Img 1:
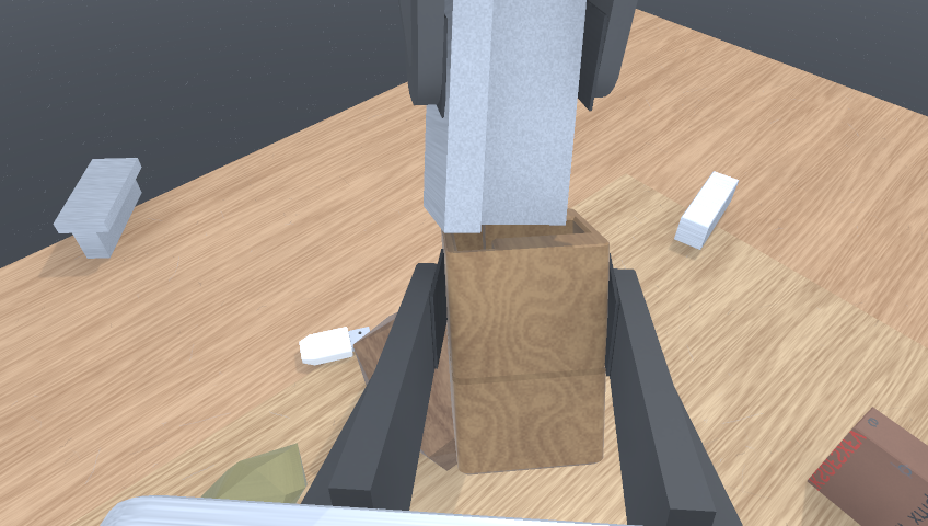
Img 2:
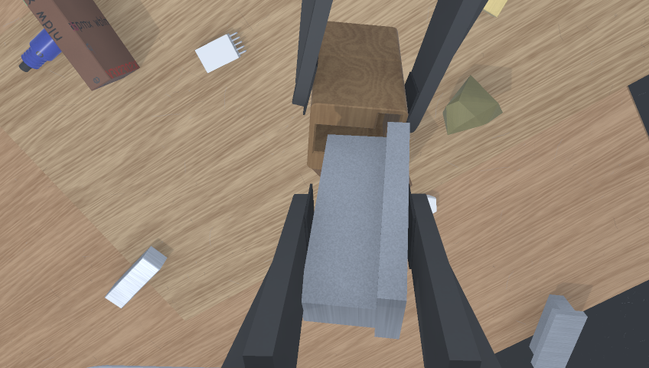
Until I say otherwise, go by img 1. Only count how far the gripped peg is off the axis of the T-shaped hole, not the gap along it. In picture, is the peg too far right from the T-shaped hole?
No
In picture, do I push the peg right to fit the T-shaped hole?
Yes
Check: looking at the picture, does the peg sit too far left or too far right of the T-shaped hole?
Too far left
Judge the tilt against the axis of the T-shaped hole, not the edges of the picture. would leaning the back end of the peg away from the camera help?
no
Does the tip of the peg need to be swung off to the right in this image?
Yes.
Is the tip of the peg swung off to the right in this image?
No.
